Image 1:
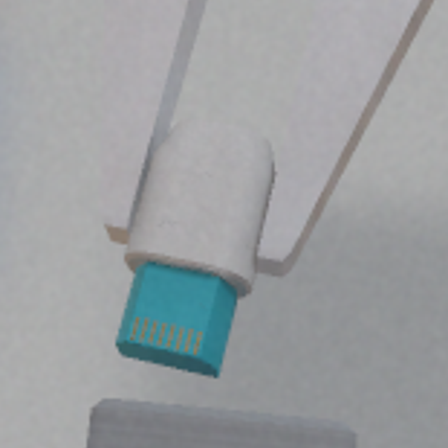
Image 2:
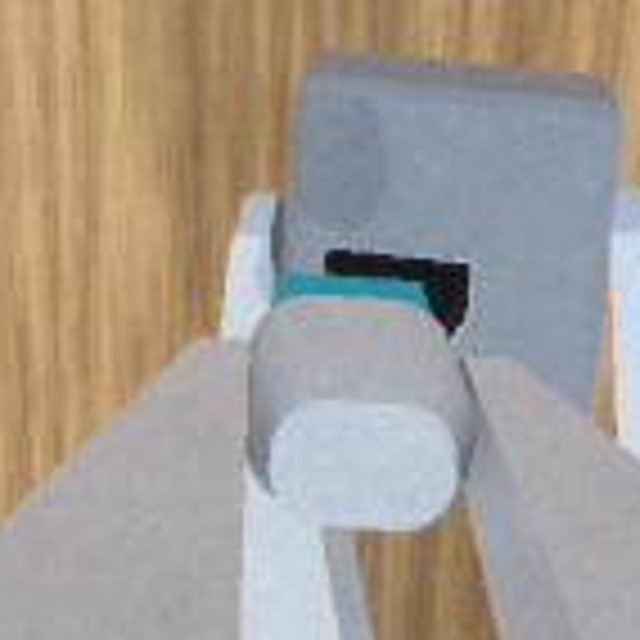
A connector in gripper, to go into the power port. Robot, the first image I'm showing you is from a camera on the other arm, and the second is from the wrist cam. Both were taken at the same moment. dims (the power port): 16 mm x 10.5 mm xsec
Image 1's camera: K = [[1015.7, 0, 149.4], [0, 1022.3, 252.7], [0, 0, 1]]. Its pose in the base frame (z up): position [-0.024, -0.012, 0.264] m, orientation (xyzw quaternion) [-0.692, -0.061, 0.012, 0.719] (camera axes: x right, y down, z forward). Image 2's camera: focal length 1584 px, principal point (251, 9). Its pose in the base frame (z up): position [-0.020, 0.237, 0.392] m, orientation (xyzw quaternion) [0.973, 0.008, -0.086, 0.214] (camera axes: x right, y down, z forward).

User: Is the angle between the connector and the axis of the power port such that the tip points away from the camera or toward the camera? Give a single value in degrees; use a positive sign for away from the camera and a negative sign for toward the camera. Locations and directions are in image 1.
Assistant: -1

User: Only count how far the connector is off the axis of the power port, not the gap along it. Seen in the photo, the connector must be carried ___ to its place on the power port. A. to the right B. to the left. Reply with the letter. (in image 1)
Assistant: A

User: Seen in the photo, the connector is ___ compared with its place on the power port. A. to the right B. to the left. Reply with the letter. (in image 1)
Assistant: B

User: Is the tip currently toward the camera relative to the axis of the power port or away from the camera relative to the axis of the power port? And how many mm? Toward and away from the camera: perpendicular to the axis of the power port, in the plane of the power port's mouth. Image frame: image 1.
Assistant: Away, 0.6 mm
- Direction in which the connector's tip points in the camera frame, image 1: [-0.25, 0.92, -0.31]
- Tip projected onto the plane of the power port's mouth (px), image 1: (159, 415)

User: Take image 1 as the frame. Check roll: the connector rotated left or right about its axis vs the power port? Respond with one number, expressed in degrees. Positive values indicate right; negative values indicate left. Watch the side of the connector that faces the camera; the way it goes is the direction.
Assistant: 0
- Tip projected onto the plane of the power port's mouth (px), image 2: (350, 295)
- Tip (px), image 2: (343, 321)
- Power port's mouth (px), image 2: (394, 301)
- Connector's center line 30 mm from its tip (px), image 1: (213, 176)
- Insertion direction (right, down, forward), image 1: [-0.12, 0.95, -0.30]
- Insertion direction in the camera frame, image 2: [0.15, -0.16, 0.98]
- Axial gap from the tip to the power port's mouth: 8.3 mm
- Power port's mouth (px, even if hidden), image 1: (192, 418)
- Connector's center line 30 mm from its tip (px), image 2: (359, 434)
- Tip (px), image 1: (165, 359)

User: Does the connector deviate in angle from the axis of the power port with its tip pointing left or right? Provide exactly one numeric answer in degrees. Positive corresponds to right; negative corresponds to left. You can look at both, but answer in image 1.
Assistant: -8
